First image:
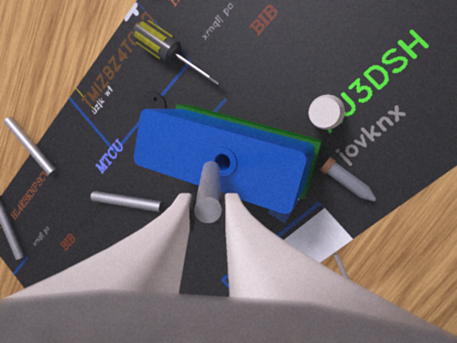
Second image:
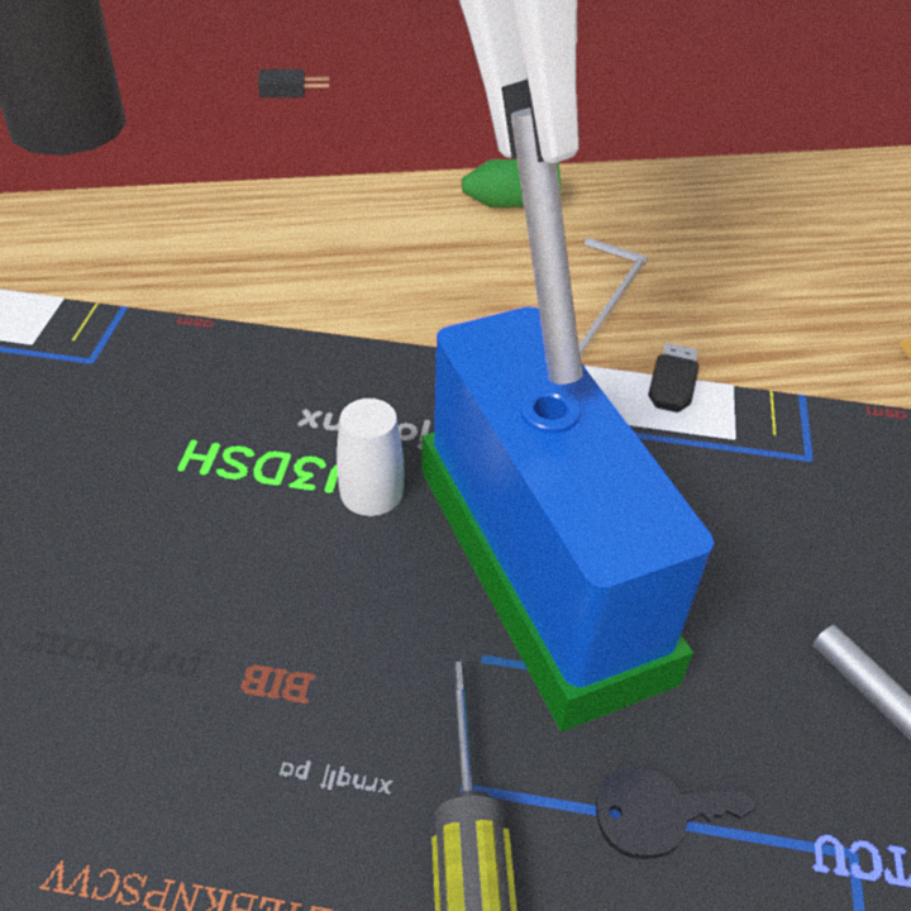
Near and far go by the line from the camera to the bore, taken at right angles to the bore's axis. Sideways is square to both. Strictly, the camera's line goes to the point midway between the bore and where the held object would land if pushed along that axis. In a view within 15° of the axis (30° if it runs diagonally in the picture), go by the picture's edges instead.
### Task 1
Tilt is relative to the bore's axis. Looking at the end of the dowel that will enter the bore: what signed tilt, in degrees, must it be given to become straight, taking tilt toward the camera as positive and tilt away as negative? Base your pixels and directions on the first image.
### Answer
19°
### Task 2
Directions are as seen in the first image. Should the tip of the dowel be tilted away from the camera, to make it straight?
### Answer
No
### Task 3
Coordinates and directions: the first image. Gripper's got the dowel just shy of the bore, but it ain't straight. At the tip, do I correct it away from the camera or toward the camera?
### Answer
Toward
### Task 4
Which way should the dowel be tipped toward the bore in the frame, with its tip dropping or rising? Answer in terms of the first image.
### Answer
dropping
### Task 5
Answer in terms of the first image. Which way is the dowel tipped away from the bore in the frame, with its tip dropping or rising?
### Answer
rising
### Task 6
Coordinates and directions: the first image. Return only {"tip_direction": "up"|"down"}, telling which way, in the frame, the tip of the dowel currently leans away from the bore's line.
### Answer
{"tip_direction": "up"}
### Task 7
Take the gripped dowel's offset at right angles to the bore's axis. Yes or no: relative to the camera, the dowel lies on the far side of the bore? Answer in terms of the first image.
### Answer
Yes
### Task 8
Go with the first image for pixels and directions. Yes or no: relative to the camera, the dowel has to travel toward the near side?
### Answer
Yes
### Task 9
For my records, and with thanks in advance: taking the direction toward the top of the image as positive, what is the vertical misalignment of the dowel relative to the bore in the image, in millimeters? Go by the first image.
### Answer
-1.3 mm
